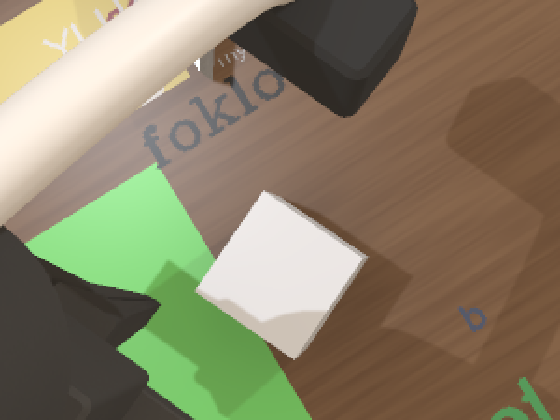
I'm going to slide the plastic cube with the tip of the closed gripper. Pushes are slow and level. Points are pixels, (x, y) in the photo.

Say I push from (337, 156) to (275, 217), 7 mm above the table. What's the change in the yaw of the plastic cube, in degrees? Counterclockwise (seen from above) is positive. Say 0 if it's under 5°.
18
